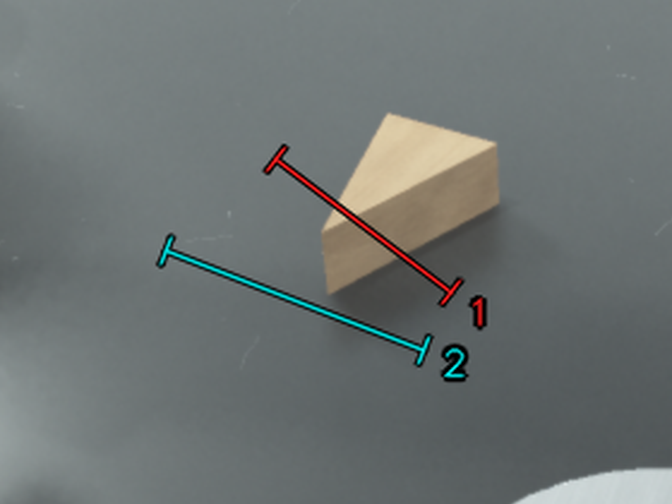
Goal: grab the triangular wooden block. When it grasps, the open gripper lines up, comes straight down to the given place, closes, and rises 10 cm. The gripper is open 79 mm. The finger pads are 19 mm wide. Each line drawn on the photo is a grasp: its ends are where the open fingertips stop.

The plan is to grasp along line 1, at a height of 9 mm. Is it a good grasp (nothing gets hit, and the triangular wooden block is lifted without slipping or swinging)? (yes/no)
yes
